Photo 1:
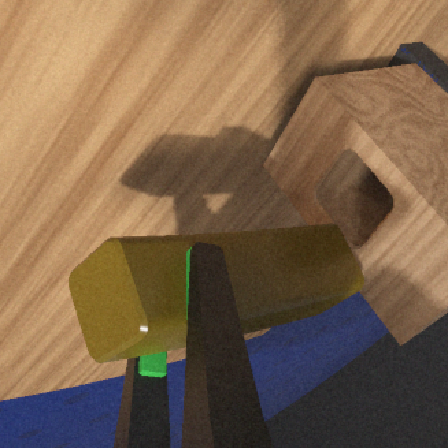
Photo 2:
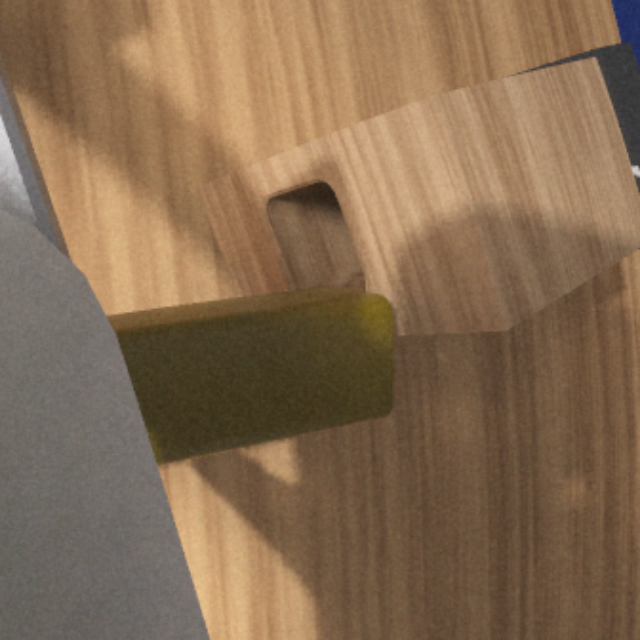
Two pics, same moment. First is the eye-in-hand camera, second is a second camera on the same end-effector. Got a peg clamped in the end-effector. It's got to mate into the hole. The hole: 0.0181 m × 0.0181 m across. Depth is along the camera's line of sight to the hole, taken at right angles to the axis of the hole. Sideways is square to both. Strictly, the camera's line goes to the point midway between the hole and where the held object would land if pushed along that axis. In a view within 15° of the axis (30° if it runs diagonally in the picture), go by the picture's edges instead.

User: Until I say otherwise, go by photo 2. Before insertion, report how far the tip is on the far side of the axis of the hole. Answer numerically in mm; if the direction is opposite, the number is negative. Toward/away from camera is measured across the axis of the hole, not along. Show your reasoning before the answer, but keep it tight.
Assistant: Photo 2: tip at x=358, y=349, hole at x=311, y=245
Photo 1: tip at x=326, y=269, hole at x=351, y=199
Let g be the gap along the axis, d the offset away from photo 2's camera, and s the offset downward in photo 2
s ≈ 17.3 mm
In photo 2 it looks -0.6 mm out along the axis: 0.78 g + 0.62 d - 0.05 s = -0.6
In photo 1 it looks 14.0 mm across the axis (down is positive): -0.8 d + 0.59 s = 14.0
Solving: g = 4.1 mm, d = -4.7 mm
Answer: -4.7

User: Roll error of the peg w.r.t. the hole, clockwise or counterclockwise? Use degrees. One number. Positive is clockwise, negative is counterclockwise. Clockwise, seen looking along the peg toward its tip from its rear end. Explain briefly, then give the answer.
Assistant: Across its tip, its midline runs from x=357, y=294 to x=359, y=402
Matched to the hole, that would run from x=351, y=294 to x=365, y=403
So it's rolled about 9° clockwise
Answer: 9

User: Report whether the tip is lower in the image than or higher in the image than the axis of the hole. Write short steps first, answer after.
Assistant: Tip at x=358, y=349, hole at x=311, y=245
Gap along the axis ≈ 4.0 mm
Pushed straight in, it lands at x=376, y=339
Its miss has a component of 113.3 px down in the image
Scale that way ≈ 6.54 px/mm
Offset = 113.3 / 6.54 = 17.3 mm
Answer: lower

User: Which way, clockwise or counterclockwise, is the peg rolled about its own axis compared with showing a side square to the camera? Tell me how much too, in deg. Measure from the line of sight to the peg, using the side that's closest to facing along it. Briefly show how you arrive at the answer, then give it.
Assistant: Across its tip, its midline runs from x=357, y=294 to x=359, y=402
Square to the camera, that would run from x=349, y=295 to x=367, y=403
So it's rolled about 14° clockwise
Answer: clockwise, 14 degrees

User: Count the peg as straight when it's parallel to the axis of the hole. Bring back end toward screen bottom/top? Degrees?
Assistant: Toward screen bottom, 14°
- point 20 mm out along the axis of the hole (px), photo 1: x=290, y=221
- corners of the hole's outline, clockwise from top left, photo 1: x=346, y=144, x=396, y=202, x=354, y=251, x=310, y=195
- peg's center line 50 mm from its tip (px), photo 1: x=162, y=295
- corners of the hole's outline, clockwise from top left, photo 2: x=259, y=201, x=327, y=179, x=367, y=294, x=296, y=303
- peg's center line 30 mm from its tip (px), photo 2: x=179, y=379
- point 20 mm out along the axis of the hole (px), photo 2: x=211, y=287
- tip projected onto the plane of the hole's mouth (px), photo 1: x=336, y=264
